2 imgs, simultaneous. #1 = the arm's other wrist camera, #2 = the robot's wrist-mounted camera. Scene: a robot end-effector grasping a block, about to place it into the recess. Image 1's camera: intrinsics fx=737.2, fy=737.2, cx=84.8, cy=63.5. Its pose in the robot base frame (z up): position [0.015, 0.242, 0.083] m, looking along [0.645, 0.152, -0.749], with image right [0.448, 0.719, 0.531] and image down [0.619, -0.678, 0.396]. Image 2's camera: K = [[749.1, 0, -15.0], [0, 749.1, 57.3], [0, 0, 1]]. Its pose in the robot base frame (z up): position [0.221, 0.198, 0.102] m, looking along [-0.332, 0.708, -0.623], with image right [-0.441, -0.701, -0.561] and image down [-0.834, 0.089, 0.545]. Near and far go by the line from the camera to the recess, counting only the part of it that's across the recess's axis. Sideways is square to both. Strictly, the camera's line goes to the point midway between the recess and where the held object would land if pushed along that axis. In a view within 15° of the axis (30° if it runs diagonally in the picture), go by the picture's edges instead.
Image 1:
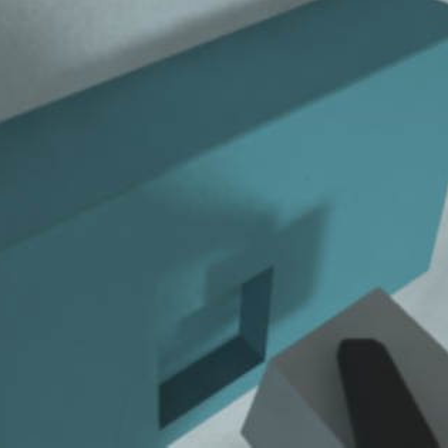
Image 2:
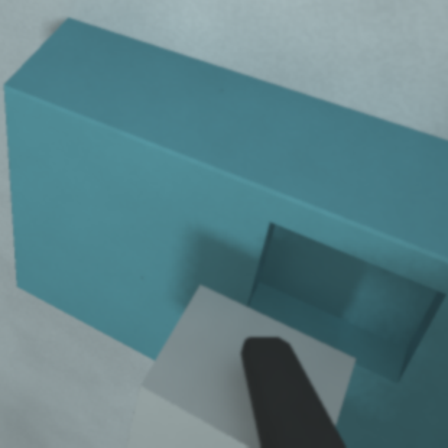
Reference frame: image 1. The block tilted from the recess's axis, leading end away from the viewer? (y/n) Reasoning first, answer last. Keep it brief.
If it were straight, the block would be seen about 67° from end-on
It's seen about 77° from end-on
Its rear end leans 77 - 67 = 10° away from the viewer, so its leading end points toward the viewer
So: No
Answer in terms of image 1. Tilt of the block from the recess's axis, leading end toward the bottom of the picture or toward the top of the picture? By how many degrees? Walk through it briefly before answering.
Leading end at (307, 360)
10 mm back along its center line: (360, 419)
If it were straight, that would be at (362, 411)
The difference has a component of 7.1 px toward the bottom of the picture
At about 7.24 px/mm, that's 7.1 / 7.24 = 1.0 mm
Its rear end leans asin(1.0 / 10) = 6° that way, so its leading end points toward the top of the picture
So: Up, 6°
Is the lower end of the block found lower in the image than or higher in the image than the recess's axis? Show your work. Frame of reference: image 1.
Leading end at (307, 360), recess at (216, 348)
Gap along the axis ≈ 12.8 mm
Pushed straight in, it lands at (247, 305)
Its miss has a component of 52.9 px toward the top of the picture
Scale that way ≈ 6.25 px/mm
Offset = 52.9 / 6.25 = 8.5 mm
So: Higher
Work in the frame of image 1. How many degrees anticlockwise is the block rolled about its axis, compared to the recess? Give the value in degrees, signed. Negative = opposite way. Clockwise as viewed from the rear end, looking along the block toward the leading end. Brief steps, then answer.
Across its leading end, its midline runs from (253, 398) to (357, 326)
Matched to the recess, that would run from (253, 398) to (357, 326)
So it's rolled about 0°
So: 0
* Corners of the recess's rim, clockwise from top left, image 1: (157, 333), (274, 264), (265, 361), (159, 431)
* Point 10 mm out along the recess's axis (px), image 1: (260, 393)
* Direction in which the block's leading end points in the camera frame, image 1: [-0.54, -0.56, 0.63]
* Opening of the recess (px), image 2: (334, 304)
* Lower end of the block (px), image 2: (257, 371)
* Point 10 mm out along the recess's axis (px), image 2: (315, 357)
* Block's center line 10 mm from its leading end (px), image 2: (235, 420)
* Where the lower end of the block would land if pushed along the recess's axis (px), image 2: (284, 306)
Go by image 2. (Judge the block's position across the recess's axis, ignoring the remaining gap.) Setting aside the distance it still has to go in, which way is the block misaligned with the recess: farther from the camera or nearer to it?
Farther
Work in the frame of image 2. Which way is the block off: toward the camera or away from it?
Away from the camera, 5.9 mm.
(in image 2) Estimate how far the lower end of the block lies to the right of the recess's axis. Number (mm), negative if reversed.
-6.3
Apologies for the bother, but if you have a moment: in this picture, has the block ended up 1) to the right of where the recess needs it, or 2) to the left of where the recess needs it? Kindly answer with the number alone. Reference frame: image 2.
2
